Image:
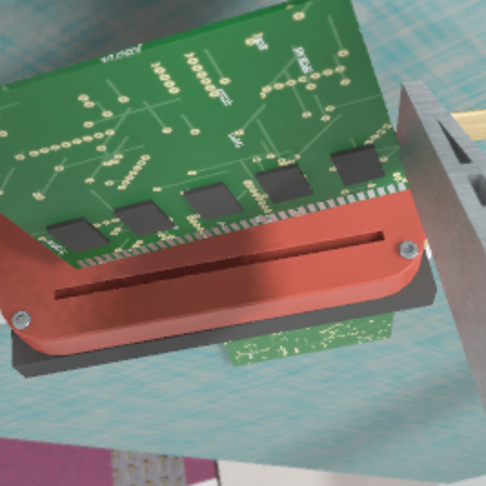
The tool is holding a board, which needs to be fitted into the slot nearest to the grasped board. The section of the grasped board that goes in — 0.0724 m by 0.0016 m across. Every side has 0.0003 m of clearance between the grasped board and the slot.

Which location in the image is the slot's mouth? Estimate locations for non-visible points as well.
x=218, y=264
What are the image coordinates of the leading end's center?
x=237, y=227
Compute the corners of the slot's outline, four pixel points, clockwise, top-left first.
x=58, y=289, x=377, y=231, x=379, y=240, x=58, y=298
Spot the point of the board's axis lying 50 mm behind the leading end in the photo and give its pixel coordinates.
x=143, y=109
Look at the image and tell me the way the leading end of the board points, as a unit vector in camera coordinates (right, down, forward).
[0.32, 0.49, 0.81]
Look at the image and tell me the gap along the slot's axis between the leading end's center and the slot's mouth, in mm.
15.2 mm
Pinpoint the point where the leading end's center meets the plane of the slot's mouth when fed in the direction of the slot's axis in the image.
x=243, y=254
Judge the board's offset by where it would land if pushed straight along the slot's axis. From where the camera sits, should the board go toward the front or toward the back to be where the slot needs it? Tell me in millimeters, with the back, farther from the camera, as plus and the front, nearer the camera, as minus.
-0.8 mm
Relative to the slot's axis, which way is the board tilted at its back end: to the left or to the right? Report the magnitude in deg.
left, 12°
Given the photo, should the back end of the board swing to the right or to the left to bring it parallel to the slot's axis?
right
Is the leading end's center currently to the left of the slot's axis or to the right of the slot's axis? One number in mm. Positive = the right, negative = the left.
5.9
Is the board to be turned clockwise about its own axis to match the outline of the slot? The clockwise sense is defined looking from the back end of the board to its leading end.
no
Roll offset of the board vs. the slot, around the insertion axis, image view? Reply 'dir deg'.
cw 2
